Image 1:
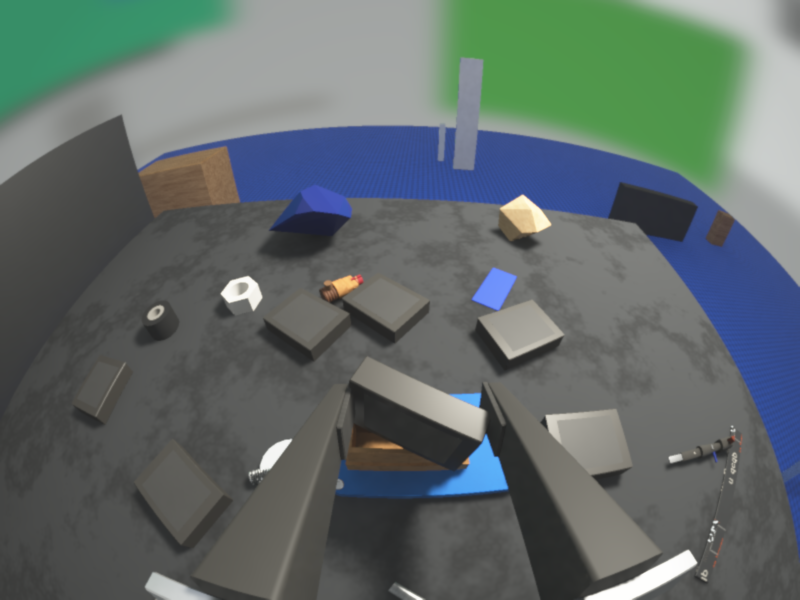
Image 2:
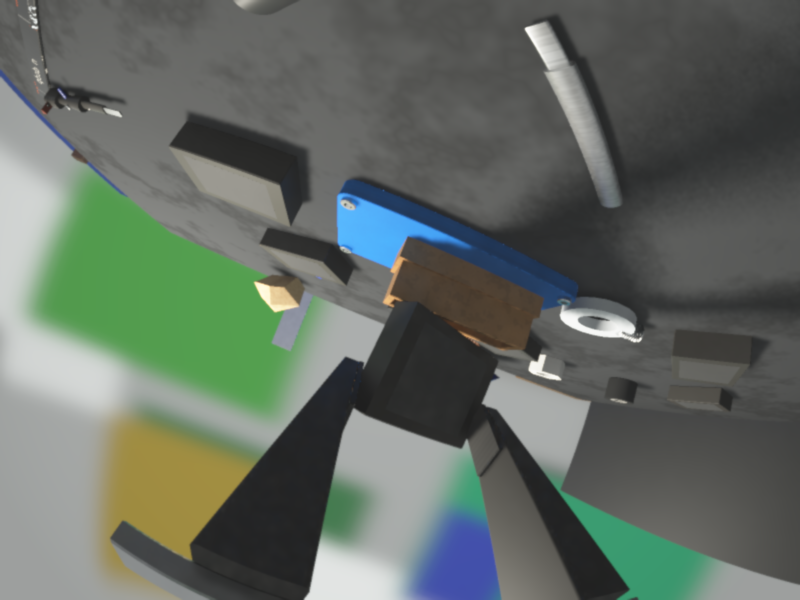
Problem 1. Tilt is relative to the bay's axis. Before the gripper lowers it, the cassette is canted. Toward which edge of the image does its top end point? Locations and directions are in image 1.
Right
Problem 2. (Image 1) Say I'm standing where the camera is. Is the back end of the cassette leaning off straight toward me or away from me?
Toward
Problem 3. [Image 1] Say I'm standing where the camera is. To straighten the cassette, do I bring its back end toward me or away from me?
Away
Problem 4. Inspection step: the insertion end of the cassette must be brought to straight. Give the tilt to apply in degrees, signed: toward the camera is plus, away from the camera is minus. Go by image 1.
3°
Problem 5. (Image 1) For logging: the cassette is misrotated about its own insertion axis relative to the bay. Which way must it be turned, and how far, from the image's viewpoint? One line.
counterclockwise 27 degrees
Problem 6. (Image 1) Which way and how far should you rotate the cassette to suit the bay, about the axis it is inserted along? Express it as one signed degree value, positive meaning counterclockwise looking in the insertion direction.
+27°
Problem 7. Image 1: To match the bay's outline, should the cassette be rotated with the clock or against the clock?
against
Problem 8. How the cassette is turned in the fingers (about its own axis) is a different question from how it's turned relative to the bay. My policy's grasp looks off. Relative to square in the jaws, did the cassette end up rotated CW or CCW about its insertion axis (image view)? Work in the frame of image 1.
CW
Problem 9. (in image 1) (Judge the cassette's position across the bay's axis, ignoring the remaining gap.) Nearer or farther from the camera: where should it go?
farther
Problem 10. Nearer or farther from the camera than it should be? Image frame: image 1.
nearer
